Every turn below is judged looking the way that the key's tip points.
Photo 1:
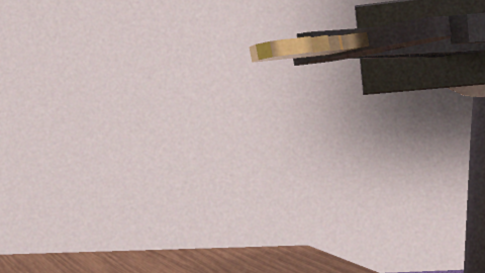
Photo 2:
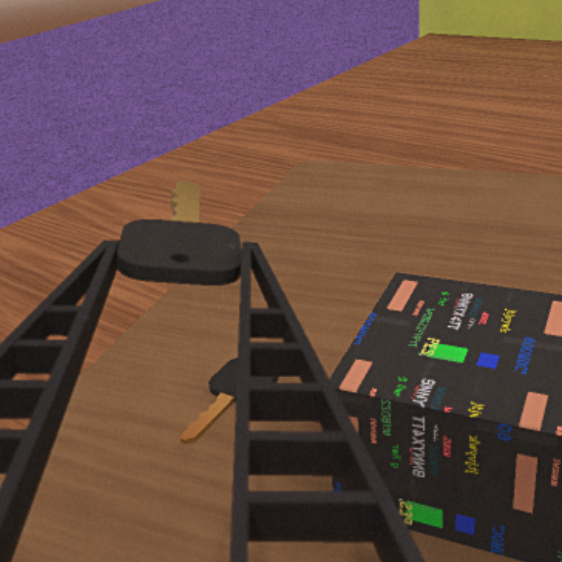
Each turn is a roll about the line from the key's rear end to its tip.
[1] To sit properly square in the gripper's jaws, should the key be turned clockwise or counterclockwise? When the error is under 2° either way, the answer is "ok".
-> Counterclockwise
